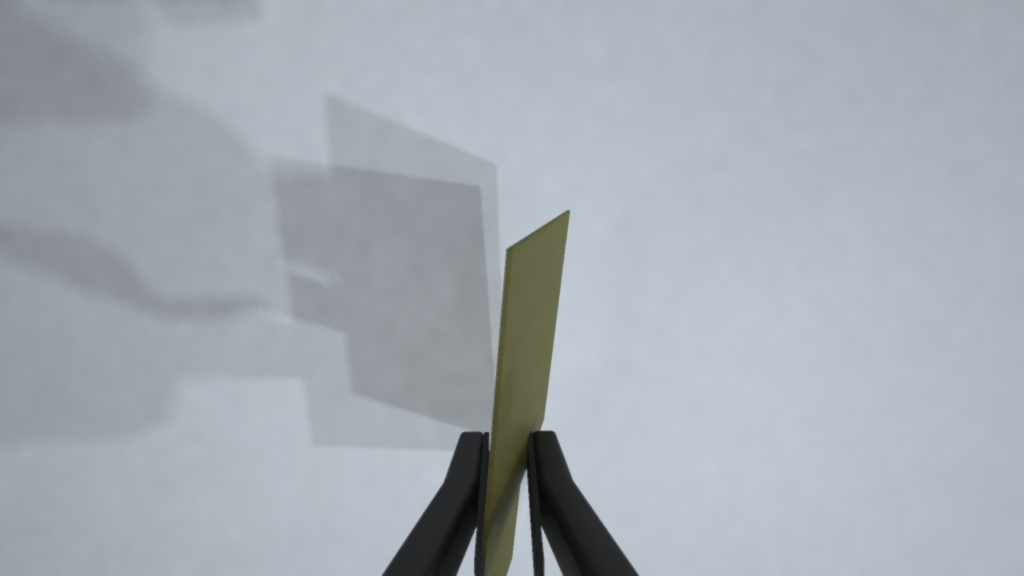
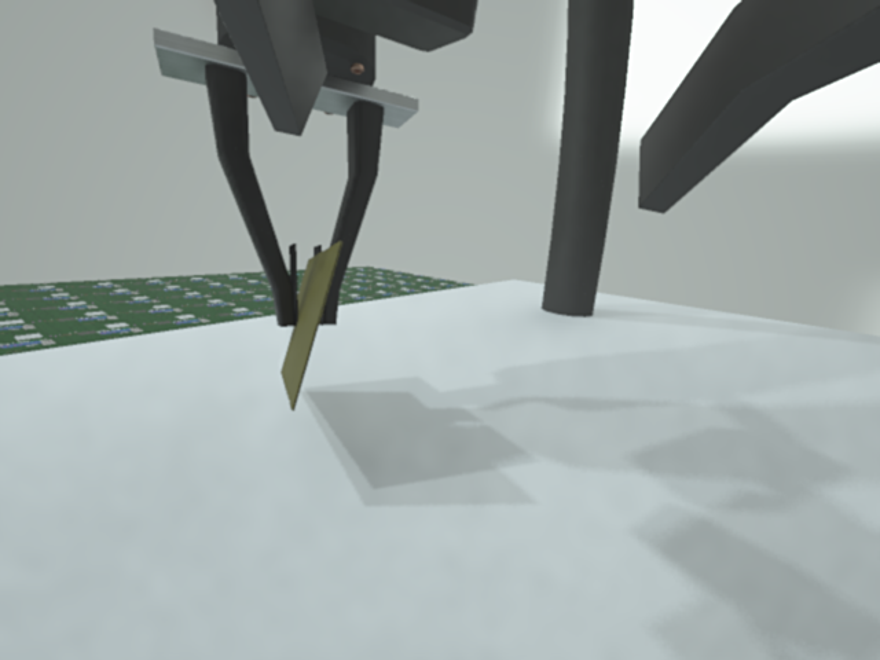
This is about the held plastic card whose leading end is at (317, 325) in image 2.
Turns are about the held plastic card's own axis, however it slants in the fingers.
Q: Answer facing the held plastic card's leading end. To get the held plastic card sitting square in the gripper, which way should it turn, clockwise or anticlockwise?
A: anticlockwise
